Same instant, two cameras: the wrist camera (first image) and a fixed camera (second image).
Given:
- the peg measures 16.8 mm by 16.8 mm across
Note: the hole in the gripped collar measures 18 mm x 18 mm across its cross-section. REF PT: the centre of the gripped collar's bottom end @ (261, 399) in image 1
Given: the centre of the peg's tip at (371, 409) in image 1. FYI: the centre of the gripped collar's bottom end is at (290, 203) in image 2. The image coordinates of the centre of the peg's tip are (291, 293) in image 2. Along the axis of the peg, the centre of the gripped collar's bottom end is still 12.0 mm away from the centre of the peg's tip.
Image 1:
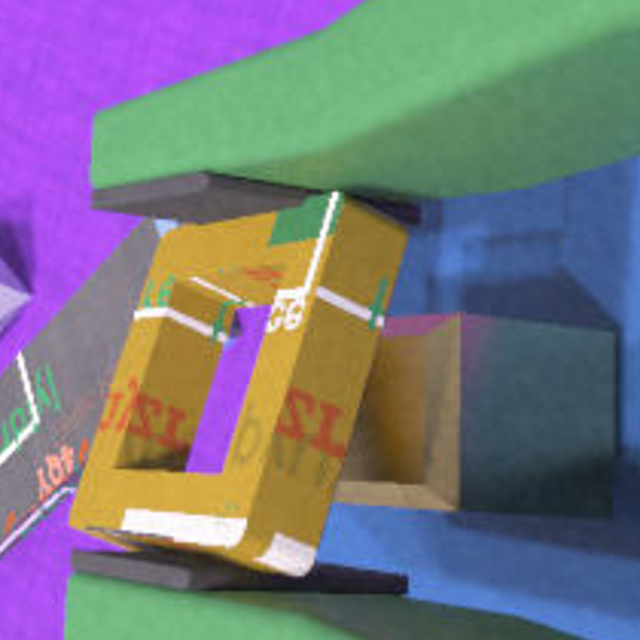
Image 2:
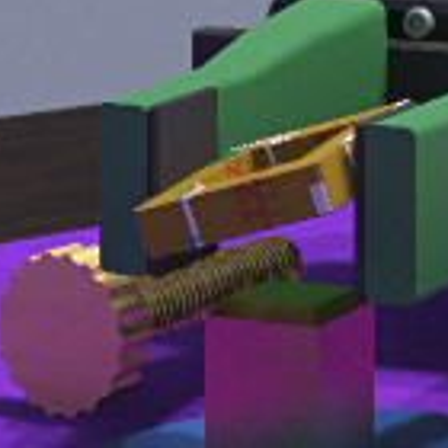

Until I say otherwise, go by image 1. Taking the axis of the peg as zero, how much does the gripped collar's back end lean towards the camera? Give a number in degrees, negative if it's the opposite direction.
-9
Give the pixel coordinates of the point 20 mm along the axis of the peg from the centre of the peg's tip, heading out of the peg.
(189, 392)
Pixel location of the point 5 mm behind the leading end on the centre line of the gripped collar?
(213, 377)
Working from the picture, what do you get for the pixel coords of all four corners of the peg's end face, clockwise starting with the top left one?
(323, 339), (425, 334), (423, 485), (319, 479)
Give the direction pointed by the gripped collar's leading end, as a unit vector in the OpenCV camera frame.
[0.87, 0.40, 0.29]
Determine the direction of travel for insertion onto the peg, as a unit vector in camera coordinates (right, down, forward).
[0.87, 0.12, 0.47]
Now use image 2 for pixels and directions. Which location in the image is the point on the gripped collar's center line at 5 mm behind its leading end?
(278, 167)
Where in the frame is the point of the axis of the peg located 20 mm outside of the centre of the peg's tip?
(292, 142)
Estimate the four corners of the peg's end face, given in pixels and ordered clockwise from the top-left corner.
(226, 298), (270, 279), (354, 287), (312, 307)
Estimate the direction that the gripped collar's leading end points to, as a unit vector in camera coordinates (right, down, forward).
[0.32, 0.95, -0.04]
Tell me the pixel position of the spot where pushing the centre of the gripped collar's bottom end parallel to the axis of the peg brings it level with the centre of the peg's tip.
(289, 293)
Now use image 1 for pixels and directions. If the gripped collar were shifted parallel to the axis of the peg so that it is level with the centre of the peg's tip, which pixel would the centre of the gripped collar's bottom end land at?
(367, 409)
